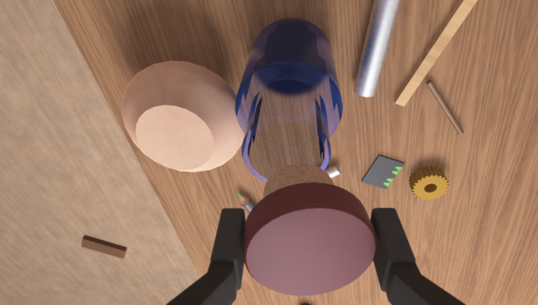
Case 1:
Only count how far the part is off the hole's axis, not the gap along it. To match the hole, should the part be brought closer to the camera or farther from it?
Closer
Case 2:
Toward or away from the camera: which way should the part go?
Toward the camera
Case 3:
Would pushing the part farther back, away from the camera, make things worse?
Yes
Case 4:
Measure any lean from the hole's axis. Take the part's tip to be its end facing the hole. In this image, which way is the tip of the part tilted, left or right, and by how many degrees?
Left, 7 degrees
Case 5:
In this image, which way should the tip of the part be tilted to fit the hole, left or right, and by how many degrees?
Right, 7 degrees
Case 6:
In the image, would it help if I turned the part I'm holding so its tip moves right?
Yes
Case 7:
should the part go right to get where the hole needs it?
no
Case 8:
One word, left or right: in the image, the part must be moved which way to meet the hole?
left
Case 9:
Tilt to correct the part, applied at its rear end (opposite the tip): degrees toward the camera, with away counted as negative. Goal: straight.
-4°
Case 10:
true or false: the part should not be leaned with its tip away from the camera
true
